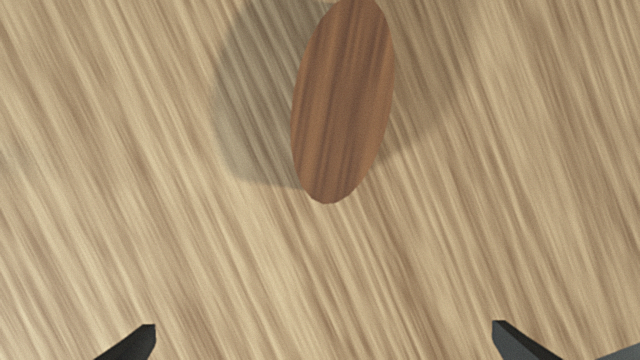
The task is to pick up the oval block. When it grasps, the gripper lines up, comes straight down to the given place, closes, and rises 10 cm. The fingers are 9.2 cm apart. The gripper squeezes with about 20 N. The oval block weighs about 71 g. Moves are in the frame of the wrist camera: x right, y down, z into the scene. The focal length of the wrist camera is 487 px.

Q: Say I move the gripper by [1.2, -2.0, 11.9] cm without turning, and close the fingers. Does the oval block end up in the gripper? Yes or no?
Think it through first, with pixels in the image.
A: Open fingertips: [256, 221] and [434, 219]
Their height above the table: 1.8 cm
Way in: clear.
Between the pads: nothing. They close 0.8 cm to the side of it.
Answer: No

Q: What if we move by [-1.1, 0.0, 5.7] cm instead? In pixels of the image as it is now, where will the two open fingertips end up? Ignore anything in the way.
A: [177, 287] and [412, 284]

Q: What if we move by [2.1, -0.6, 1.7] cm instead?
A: [243, 296] and [541, 293]
